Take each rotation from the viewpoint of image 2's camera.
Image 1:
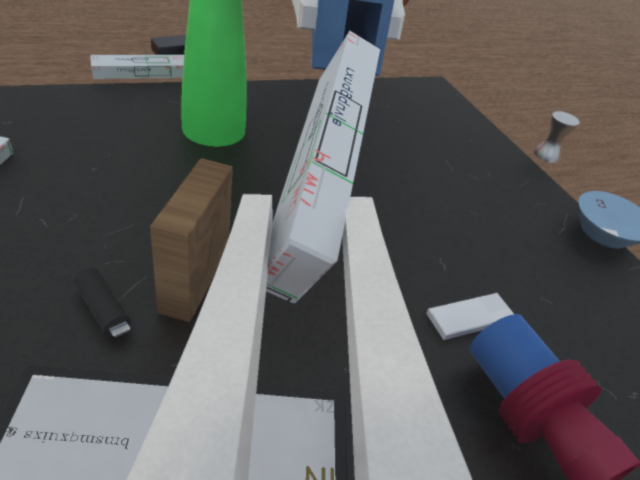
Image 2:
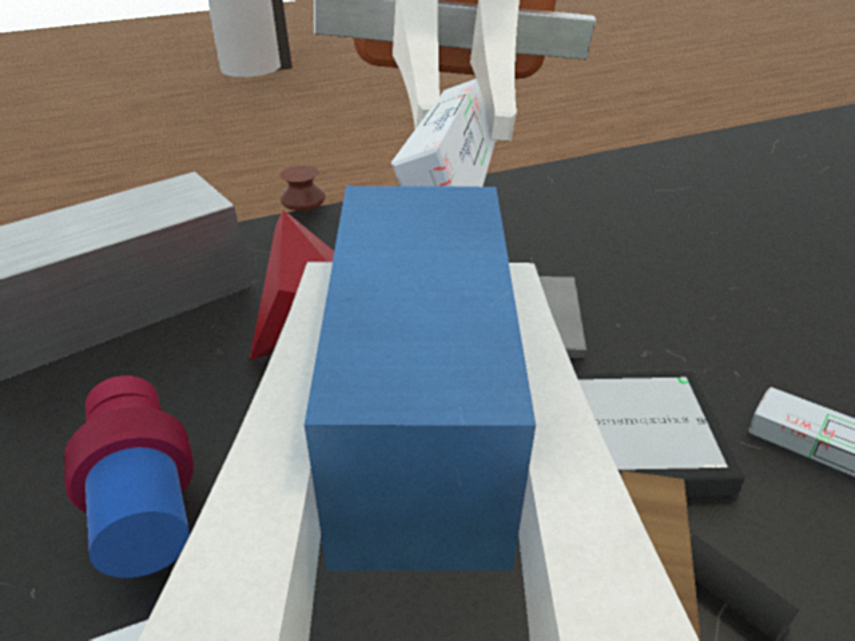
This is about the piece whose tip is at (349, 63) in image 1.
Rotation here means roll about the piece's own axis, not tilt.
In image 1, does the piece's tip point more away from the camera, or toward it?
Away

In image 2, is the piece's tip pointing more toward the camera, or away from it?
Toward

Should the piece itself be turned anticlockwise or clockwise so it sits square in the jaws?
Clockwise
